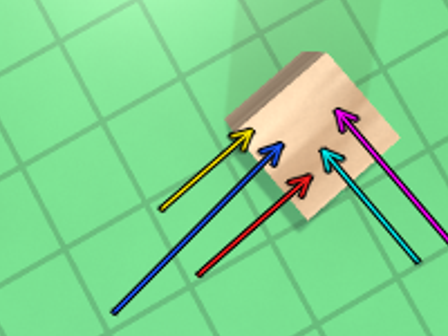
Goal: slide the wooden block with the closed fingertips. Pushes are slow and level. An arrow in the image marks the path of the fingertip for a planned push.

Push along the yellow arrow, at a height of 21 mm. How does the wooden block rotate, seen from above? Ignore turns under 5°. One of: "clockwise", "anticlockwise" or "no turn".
clockwise
